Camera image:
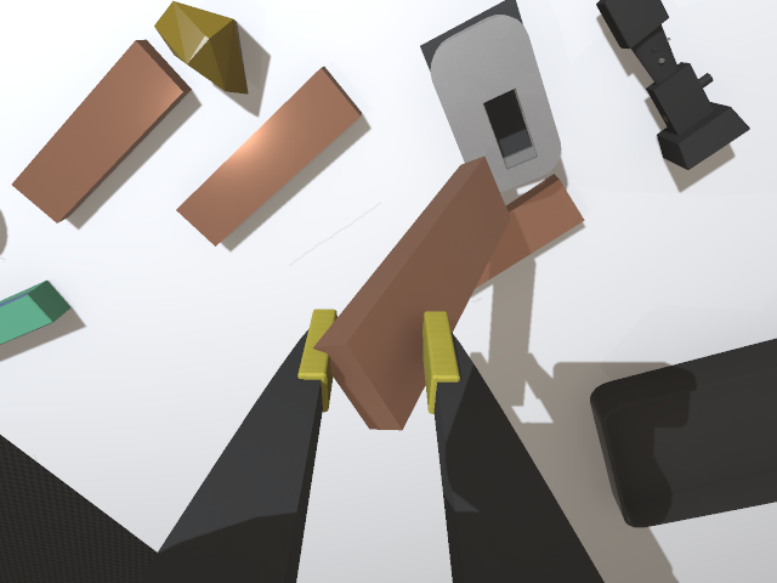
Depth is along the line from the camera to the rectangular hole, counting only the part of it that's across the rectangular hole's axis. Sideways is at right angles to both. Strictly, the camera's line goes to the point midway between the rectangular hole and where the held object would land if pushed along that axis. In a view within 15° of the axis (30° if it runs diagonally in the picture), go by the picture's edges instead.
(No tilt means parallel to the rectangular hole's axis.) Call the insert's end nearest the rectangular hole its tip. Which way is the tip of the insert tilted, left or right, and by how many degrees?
Right, 19 degrees

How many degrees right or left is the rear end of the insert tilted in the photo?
19° left.

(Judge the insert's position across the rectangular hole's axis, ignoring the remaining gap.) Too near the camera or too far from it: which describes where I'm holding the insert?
Too far from it.

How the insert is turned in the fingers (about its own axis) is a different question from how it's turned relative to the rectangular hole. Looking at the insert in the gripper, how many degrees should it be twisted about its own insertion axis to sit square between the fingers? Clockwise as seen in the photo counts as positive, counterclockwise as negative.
32°

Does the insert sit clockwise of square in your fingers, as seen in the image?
No

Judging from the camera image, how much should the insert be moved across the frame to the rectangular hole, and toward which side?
14.7 mm toward the right

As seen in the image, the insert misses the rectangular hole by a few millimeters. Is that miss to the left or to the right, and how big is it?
To the left, 14.7 mm

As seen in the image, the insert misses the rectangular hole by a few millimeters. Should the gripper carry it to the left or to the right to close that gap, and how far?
To the right, 14.7 mm

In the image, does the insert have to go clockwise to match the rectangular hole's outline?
Yes.

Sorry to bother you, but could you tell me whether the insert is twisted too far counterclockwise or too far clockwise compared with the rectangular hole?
Counterclockwise
